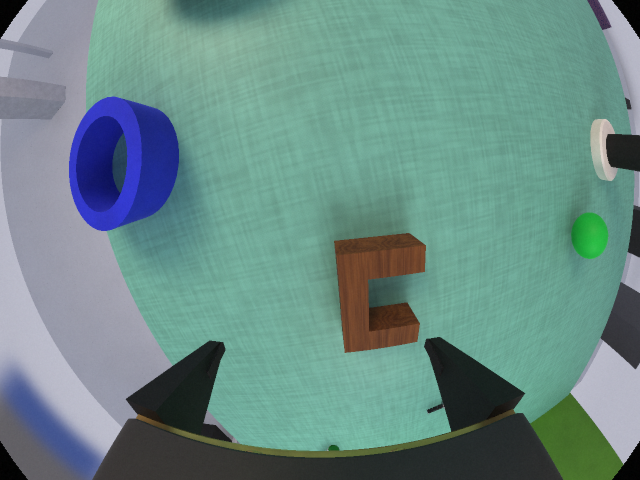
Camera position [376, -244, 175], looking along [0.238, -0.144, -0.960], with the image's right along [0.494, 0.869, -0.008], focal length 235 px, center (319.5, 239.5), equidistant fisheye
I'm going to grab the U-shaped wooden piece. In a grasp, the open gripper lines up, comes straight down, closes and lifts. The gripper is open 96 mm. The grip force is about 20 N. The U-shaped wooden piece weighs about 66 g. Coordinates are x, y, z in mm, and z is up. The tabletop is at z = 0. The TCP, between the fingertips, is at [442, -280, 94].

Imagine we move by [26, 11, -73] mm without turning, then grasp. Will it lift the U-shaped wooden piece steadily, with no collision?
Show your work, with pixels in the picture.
Open fingertips: [290, 301] and [412, 296]
Their height above the table: 21 mm
Way in: clear.
The fingers overlap it by 13 mm from their tips.
Width at the pads: 19 mm
Once gripped, the pads press on it about 5° from head-on.
Weight: about 66 g
Center of mass: [371, 295], 15 mm horizontally from the middle of where it's gripped
The pads can hold that.
Answer: Yes

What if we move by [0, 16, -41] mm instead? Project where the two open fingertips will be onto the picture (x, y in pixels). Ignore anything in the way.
[267, 293] and [424, 288]

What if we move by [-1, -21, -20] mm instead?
[211, 332] and [377, 335]
